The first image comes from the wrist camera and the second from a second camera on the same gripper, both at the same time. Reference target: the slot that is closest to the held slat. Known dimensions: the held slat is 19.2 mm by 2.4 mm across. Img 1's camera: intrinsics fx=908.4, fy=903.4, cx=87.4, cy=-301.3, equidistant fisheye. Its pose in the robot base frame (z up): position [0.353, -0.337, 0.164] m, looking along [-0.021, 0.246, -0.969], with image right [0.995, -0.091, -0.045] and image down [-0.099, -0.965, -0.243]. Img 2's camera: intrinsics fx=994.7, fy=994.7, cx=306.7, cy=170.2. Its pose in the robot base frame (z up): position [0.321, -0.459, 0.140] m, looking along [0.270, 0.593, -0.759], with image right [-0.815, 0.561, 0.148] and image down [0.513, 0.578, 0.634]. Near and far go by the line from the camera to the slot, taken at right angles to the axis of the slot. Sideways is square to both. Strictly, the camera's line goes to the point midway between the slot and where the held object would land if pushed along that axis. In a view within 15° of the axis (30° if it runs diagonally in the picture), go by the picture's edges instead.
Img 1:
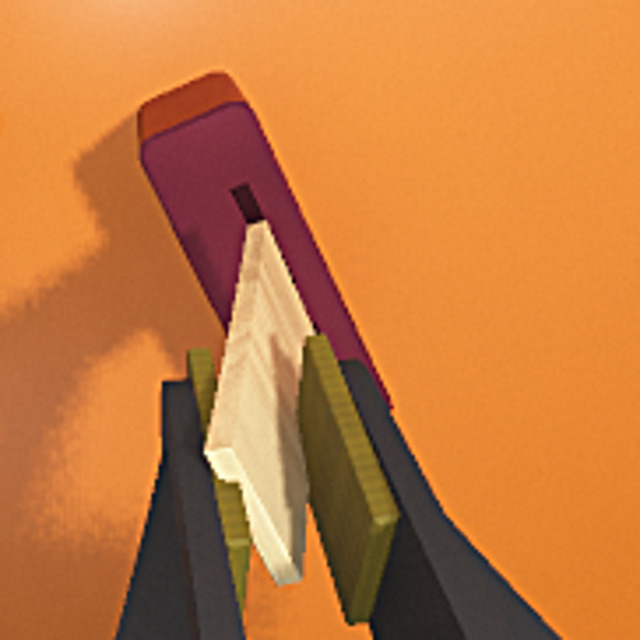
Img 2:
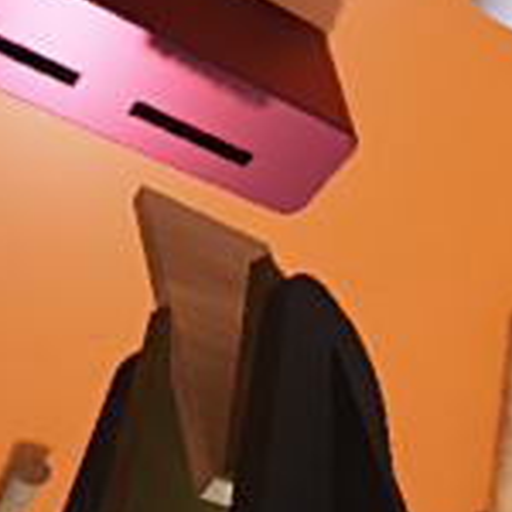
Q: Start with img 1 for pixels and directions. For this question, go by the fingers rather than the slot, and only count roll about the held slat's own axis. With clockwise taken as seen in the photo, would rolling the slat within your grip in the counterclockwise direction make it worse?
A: Yes
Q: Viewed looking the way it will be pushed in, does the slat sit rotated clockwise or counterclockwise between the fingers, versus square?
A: counterclockwise
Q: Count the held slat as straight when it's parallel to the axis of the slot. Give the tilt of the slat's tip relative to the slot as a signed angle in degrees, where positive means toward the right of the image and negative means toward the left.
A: +12.3°
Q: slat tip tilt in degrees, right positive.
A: 12.3
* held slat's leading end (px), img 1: (282, 280)
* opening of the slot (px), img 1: (263, 237)
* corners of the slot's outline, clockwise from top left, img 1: (230, 189), (247, 181), (296, 283), (279, 291)
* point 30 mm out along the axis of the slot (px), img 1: (298, 316)
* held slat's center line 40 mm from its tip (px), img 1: (263, 463)
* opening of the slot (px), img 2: (192, 134)
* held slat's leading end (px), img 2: (202, 221)
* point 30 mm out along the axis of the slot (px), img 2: (208, 290)
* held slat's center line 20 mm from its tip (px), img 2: (232, 315)
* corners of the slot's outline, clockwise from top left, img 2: (136, 98), (255, 155), (244, 168), (126, 113)
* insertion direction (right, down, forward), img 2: [-0.15, -0.63, 0.76]
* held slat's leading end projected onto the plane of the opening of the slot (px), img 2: (193, 135)
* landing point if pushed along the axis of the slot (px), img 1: (263, 237)
